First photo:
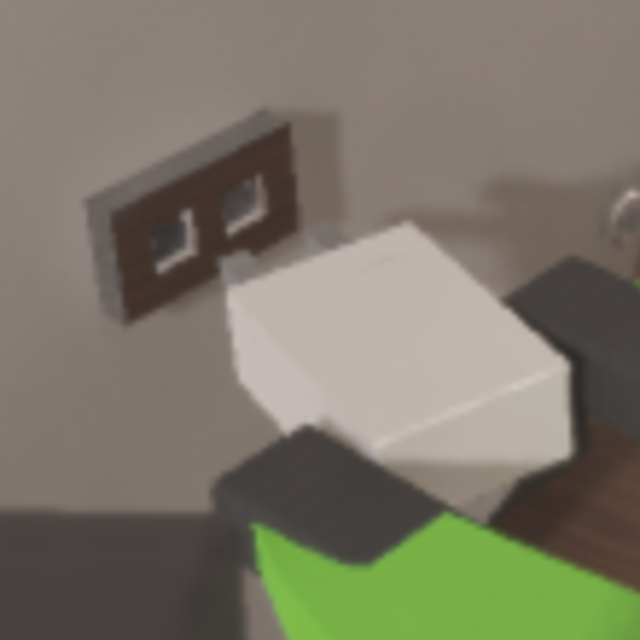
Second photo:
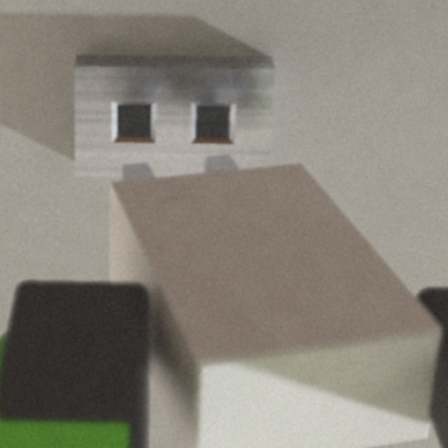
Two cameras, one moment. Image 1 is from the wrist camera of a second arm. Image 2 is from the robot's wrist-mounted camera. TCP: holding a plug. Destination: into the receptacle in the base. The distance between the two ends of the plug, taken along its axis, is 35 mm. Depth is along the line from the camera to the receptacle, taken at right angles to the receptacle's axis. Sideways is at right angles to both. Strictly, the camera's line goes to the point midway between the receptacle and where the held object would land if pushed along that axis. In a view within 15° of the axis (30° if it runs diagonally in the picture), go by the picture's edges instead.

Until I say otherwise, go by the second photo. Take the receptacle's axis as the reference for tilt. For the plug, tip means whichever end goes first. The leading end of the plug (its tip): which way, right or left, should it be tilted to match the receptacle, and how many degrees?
Right, 14.2°
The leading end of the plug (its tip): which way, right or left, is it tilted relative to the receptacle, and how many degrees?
Left, 14.2°
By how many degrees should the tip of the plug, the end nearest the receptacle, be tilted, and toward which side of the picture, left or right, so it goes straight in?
14.2° to the right
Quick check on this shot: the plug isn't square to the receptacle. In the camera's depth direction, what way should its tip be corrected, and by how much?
Away from the camera, 3.1°
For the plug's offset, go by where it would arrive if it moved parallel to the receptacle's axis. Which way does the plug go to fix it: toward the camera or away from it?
Toward the camera, 1.1 mm.
